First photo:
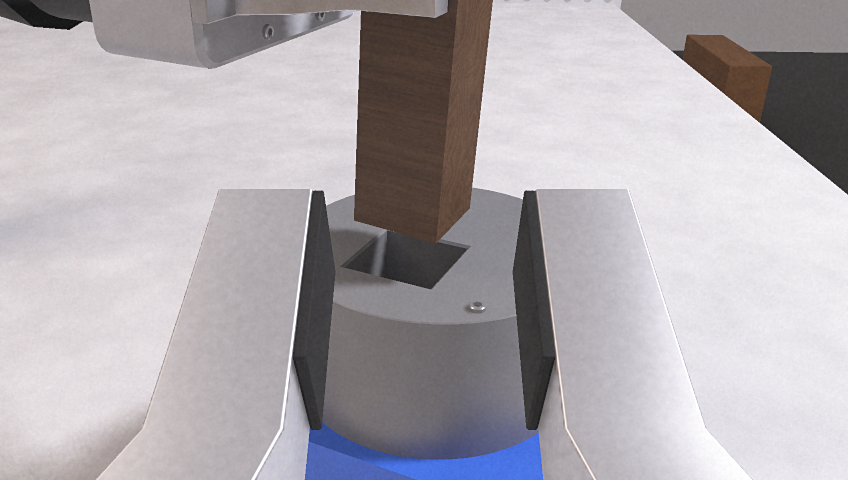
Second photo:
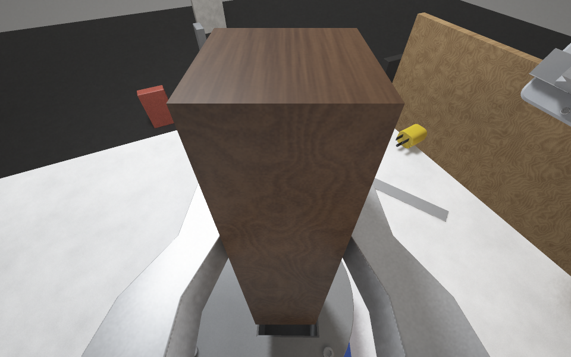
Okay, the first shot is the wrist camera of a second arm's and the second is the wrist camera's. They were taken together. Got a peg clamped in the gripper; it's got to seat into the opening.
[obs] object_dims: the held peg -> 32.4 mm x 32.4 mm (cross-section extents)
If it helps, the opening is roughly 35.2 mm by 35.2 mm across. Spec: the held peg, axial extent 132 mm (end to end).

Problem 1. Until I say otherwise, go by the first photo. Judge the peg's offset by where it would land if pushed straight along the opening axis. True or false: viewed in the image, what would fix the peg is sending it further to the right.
False
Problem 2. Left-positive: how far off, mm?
-2.1 mm
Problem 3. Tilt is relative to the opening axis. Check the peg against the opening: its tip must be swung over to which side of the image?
Right
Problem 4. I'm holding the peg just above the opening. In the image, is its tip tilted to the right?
No
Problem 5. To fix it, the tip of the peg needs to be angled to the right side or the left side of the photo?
It needs to be angled to the right side.
